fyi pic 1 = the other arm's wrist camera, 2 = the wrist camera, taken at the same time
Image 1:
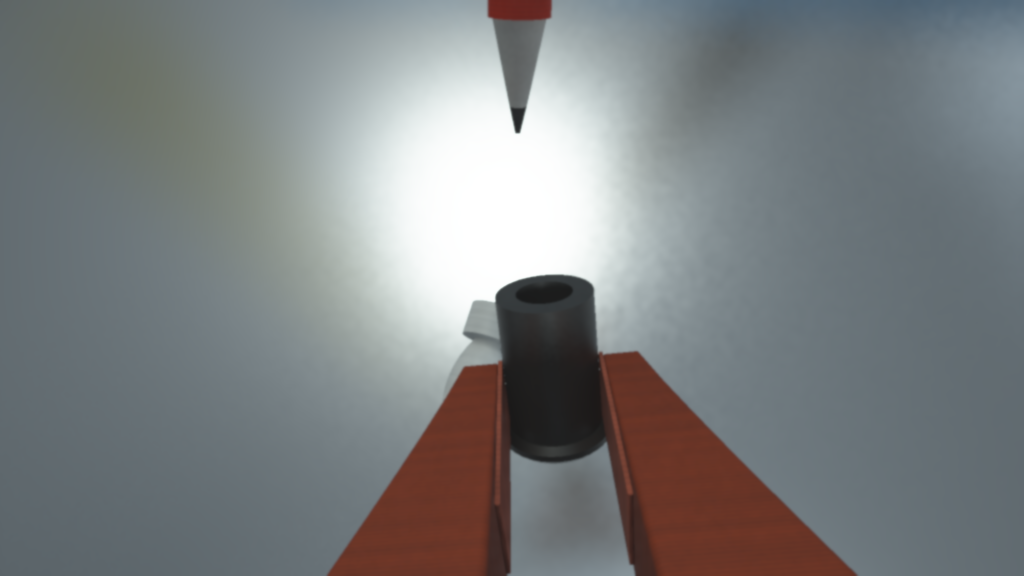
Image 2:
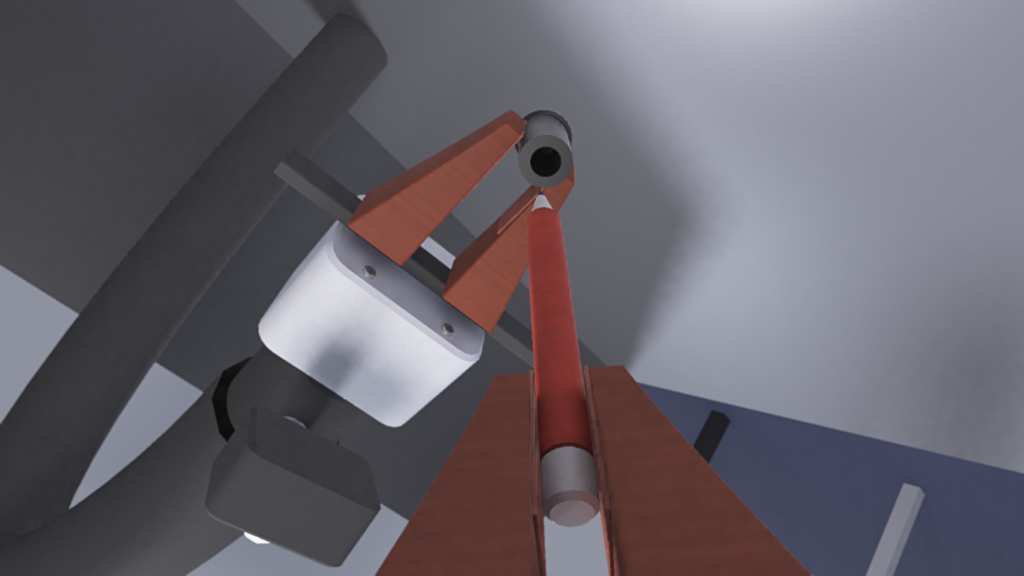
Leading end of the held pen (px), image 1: [517, 133]
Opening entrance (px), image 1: [544, 292]
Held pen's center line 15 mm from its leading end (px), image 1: [519, 22]
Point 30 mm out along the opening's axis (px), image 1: [526, 102]
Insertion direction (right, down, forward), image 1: [0.11, 0.91, 0.39]
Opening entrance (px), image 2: [545, 161]
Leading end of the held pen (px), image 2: [540, 192]
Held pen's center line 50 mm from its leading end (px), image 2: [551, 308]
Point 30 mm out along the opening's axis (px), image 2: [549, 196]
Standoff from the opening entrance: 26.1 mm
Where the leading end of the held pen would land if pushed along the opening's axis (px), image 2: [537, 162]
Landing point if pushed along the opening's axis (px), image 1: [534, 297]
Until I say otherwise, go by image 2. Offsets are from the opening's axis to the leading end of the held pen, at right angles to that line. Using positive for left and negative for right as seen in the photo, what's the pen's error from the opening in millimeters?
+2.4 mm
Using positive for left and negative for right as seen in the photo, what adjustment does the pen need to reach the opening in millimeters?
-2.4 mm
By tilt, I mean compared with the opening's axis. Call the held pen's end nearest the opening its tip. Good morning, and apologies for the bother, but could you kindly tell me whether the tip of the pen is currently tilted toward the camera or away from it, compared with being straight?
Toward
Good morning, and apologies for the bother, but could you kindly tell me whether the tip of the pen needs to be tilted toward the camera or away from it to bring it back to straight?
Away
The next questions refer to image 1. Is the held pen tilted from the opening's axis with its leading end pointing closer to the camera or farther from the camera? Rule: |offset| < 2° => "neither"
Farther
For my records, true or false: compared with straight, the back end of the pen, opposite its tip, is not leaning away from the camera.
True
